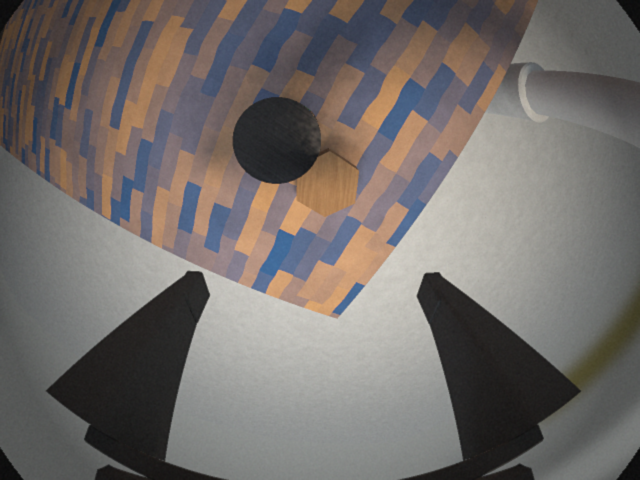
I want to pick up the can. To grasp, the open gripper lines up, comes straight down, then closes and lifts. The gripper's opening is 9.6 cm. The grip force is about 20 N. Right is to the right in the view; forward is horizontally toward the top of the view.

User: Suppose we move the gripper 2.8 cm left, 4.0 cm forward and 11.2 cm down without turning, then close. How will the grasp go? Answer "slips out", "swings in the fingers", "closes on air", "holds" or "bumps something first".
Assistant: holds

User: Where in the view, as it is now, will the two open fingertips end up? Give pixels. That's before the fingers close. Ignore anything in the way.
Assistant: [221, 152] and [339, 149]

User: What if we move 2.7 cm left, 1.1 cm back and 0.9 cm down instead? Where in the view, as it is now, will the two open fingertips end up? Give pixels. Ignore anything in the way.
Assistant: [176, 286] and [357, 292]

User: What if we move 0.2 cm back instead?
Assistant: [208, 286] and [418, 287]

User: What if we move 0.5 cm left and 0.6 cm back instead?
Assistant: [200, 292] and [406, 295]

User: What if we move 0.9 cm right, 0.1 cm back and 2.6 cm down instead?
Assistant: [239, 253] and [417, 254]

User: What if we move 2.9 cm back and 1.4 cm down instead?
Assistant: [229, 307] and [398, 308]

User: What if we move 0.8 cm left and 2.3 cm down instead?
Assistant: [208, 255] and [390, 256]

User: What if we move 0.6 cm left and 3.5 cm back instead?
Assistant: [216, 330] and [393, 333]

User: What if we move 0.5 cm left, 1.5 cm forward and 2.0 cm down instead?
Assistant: [205, 233] and [402, 235]
